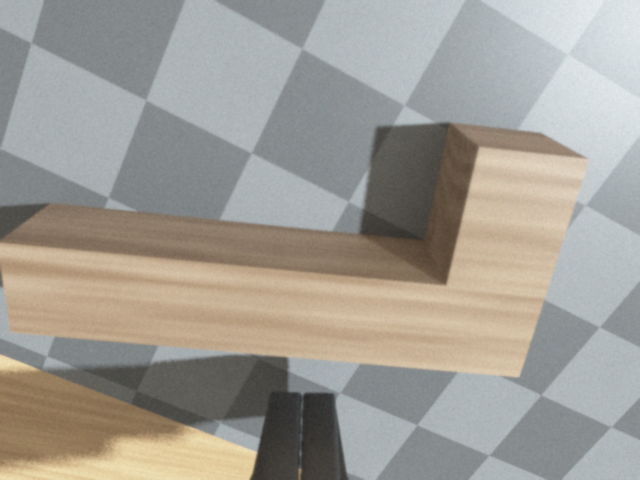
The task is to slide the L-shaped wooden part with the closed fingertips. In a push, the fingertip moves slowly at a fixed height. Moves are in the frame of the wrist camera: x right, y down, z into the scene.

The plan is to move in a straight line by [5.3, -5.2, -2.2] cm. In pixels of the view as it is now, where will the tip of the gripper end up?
[524, 235]

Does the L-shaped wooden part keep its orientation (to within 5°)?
No

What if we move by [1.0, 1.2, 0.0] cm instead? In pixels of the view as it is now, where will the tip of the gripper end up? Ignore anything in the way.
[337, 468]

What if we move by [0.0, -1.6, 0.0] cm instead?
[301, 367]

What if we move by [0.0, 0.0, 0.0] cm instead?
[303, 423]
